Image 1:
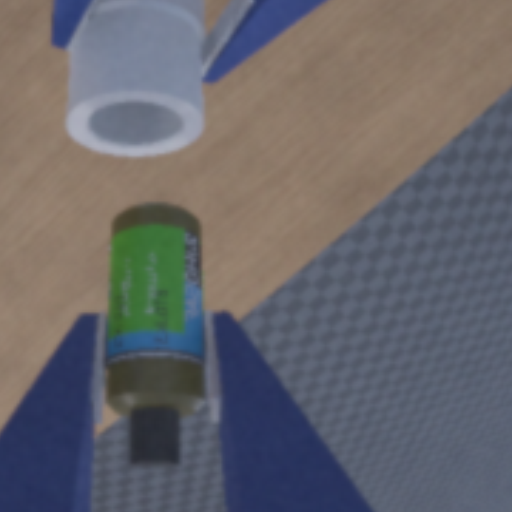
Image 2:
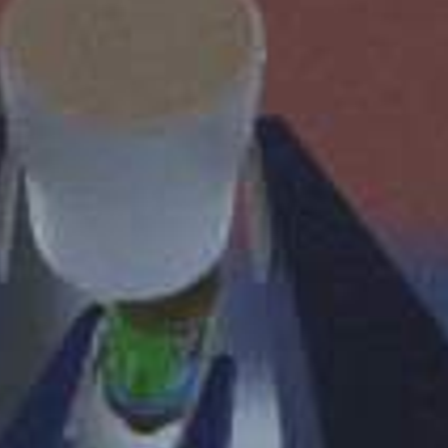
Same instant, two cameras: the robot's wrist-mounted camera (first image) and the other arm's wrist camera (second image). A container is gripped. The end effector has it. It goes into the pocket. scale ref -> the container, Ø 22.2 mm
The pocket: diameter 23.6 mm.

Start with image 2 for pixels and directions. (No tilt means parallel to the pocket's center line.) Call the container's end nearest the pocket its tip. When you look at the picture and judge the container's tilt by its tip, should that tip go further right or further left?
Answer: The tip should go further left.
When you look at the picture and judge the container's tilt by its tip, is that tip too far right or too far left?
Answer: The tip is too far right.
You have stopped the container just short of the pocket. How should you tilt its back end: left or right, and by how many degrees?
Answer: Right, 3°
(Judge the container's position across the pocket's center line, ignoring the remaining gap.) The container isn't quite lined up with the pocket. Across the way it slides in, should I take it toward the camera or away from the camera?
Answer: toward
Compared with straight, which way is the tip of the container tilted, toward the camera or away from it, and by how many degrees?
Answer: Away from the camera, 6°
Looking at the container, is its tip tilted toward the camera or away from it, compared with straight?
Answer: away
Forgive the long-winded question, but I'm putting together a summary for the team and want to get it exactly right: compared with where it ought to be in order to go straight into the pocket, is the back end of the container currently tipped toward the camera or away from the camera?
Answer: Toward
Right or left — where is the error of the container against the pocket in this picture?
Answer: Right
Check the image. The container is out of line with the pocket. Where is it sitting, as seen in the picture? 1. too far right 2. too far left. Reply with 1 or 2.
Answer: 1
